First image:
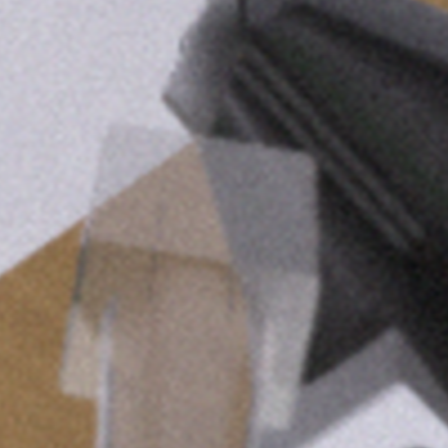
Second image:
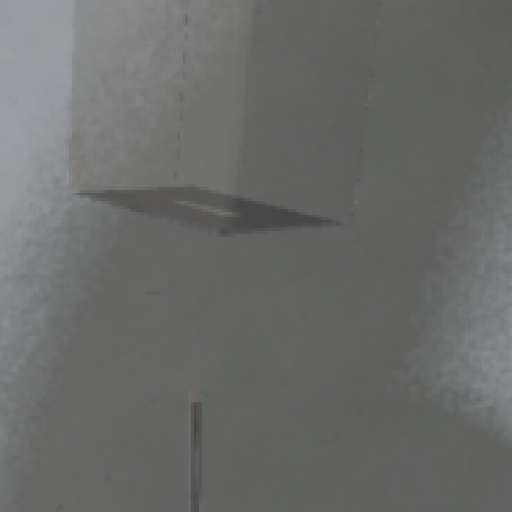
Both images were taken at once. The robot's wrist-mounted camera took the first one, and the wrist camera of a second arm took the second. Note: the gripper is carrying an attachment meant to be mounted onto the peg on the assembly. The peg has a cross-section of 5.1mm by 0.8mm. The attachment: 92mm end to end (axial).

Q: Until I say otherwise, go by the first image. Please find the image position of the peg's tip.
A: (183, 118)
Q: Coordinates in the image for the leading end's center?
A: (199, 207)
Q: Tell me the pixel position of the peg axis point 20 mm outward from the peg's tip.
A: (142, 212)
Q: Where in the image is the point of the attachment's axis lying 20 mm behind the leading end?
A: (188, 320)
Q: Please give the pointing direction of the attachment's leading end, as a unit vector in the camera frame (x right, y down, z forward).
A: [0.07, -0.50, 0.86]
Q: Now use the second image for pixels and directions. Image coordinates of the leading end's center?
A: (206, 208)
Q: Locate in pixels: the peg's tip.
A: (194, 393)
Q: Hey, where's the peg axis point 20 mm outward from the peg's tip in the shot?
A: (196, 70)
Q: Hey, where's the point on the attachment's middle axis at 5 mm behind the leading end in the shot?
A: (213, 120)
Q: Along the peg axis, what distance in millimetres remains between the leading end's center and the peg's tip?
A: 12.3 mm
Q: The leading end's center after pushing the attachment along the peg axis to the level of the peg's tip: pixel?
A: (205, 406)
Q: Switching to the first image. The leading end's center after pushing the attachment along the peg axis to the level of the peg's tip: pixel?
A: (220, 150)
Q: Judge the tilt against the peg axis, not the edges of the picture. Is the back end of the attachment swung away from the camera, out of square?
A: No
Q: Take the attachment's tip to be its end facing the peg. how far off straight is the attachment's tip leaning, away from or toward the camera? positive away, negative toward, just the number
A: +2°
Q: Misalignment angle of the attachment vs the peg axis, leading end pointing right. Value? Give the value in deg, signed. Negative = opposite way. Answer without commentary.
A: -5
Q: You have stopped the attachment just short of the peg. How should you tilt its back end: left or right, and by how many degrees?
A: Left, 5°
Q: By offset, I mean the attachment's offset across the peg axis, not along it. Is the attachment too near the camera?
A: No
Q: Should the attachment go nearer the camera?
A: Yes
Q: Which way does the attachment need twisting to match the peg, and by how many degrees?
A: Clockwise, 41°
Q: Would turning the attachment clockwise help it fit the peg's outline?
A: Yes.
